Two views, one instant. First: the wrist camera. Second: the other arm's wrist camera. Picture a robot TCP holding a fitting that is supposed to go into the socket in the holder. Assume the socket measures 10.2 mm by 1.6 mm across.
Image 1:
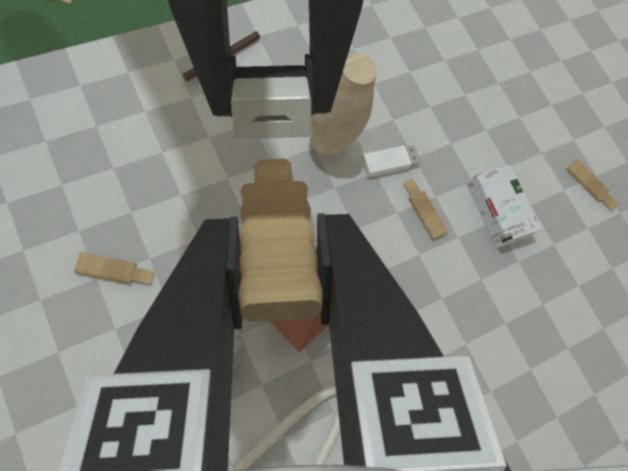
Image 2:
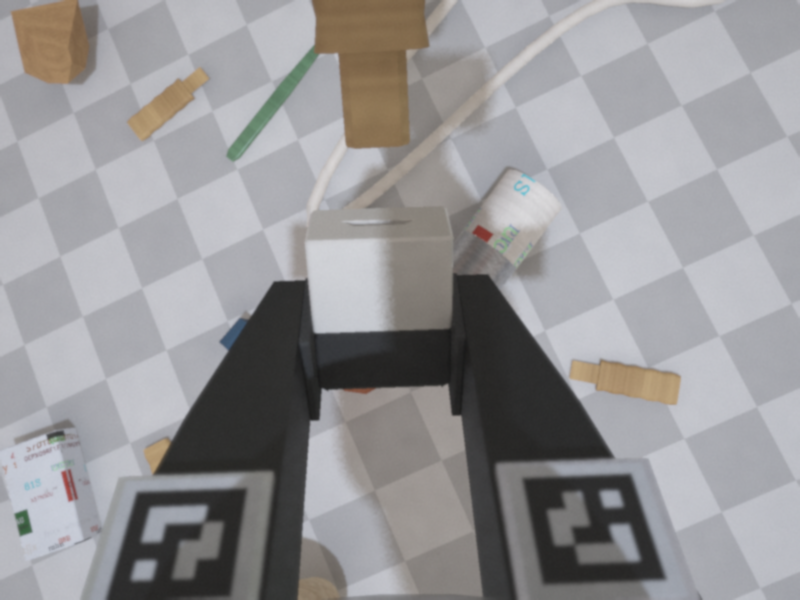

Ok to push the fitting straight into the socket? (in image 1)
No. Swing the fitting's rear end 3 degrees toward the viewer, pivoting on its leading end. Move the fitting 0.8 cm toward the viewer. Then guide it straight in.
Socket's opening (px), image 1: (271, 118)
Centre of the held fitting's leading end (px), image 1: (272, 161)
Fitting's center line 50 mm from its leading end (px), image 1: (281, 301)
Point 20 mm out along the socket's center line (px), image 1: (272, 154)
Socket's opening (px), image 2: (378, 222)
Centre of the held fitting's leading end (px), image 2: (377, 146)
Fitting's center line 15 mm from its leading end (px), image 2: (371, 38)
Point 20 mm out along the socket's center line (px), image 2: (373, 79)
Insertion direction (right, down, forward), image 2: [0.02, 0.87, 0.49]
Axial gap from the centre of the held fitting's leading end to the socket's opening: 0.9 cm
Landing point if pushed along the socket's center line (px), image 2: (379, 201)
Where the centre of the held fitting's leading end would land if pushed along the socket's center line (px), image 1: (272, 145)
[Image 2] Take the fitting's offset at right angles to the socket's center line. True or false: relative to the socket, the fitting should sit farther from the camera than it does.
False
